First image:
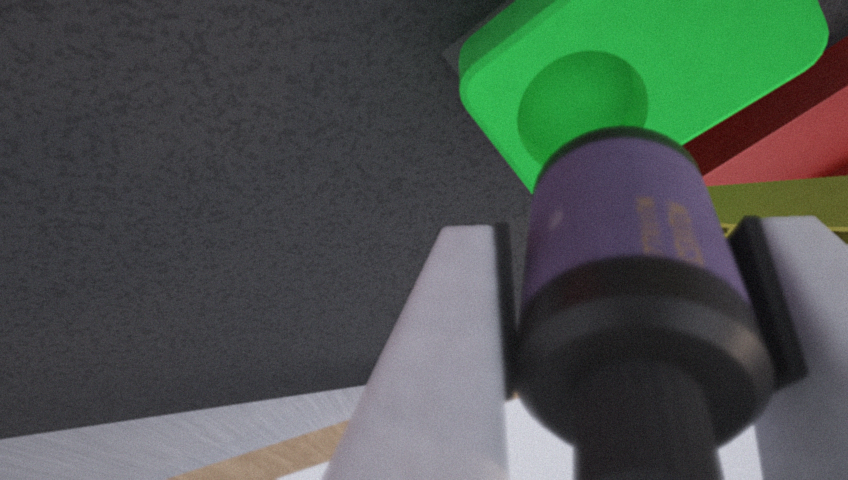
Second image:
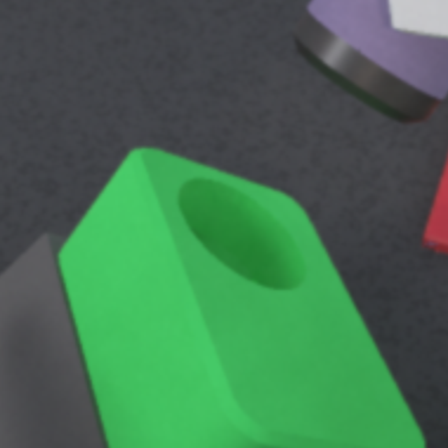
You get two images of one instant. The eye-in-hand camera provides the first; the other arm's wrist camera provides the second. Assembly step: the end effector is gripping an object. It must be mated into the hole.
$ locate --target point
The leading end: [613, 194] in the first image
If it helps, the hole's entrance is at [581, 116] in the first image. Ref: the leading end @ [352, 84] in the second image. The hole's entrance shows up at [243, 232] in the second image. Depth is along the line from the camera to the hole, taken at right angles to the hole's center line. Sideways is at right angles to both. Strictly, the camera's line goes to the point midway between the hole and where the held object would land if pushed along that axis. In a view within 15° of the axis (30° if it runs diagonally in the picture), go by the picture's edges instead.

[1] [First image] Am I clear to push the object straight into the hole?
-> Not yet. Tilt the object's rear end 10 degrees to the right, pivoting on its leading end. Move the object 1.4 mm to the right and 0.7 mm toward the viewer. Then push it straight in.
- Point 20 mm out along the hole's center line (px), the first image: [602, 154]
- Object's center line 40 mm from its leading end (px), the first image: [635, 388]
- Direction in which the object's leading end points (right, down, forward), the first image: [0.21, -0.58, 0.79]
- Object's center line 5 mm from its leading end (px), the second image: [370, 58]
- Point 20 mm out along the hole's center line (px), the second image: [311, 148]
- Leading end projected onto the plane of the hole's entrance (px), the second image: [238, 225]
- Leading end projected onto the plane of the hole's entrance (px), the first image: [577, 122]
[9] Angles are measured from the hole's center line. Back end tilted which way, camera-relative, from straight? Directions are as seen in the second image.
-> Away from the camera.
